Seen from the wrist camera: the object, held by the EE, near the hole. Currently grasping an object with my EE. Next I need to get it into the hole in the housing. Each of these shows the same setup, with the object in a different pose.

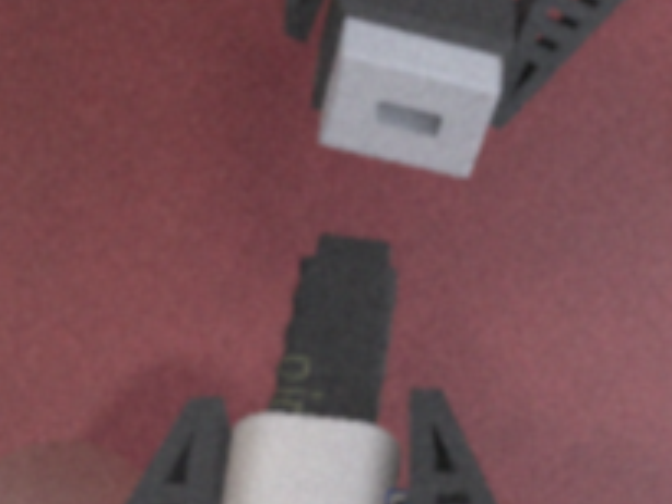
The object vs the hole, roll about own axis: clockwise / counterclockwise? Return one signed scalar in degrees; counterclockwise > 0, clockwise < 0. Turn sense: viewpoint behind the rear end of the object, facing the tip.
10

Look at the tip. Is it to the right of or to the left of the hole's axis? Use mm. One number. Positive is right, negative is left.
-4.7

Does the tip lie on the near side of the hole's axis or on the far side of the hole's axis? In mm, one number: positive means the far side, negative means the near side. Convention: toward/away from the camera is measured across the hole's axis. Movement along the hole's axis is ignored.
-0.8
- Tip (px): (355, 246)

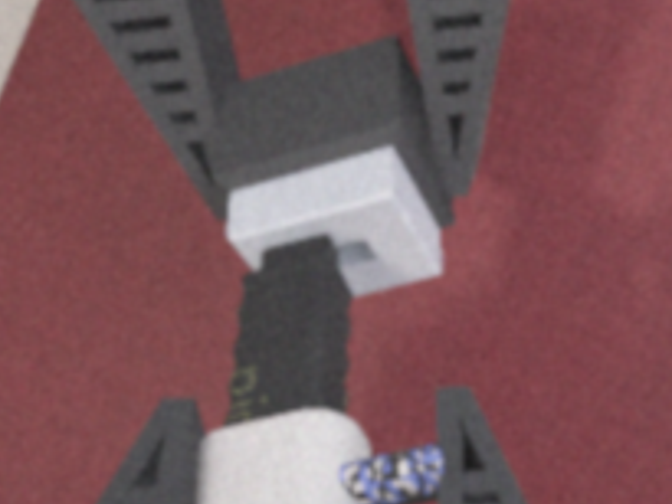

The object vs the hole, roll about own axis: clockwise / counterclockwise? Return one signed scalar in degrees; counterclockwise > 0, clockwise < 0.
-3

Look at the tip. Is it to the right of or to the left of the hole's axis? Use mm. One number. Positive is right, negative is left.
-3.8

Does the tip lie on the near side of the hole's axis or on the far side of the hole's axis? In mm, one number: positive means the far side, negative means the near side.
-1.4
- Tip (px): (300, 250)

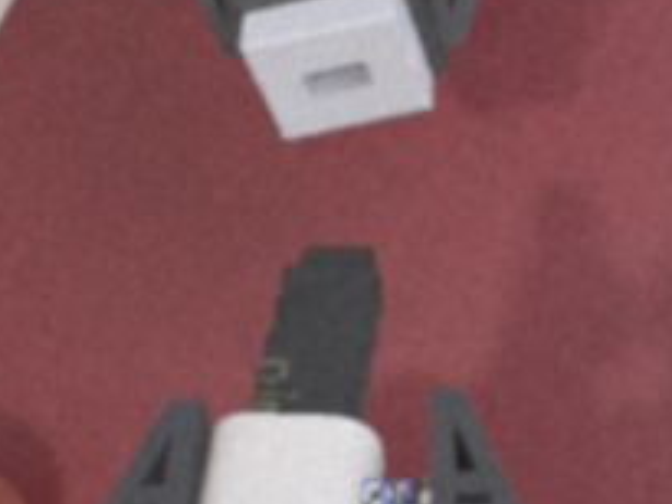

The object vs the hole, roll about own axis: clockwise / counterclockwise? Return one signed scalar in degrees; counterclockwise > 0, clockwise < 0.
-13

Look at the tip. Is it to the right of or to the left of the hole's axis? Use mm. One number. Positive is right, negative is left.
1.5

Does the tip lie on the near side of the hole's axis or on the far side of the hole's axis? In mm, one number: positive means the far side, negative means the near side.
3.0
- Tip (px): (341, 256)

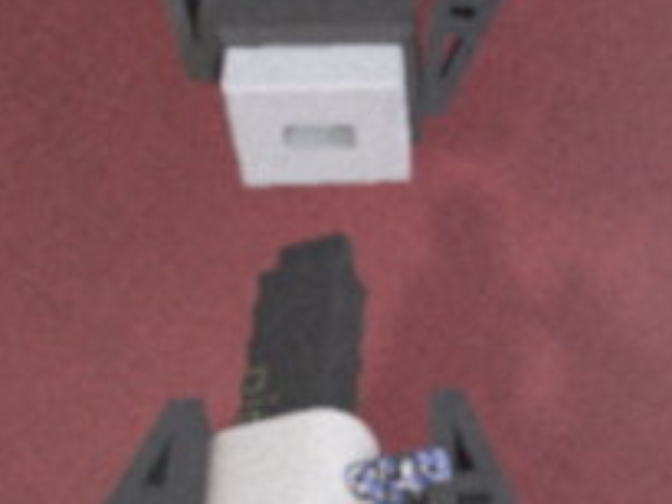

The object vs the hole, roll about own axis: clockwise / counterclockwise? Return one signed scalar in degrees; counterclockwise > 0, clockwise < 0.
18

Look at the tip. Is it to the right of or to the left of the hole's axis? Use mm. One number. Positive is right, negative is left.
0.6

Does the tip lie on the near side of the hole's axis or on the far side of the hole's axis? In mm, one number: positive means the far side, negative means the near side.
4.0
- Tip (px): (318, 248)
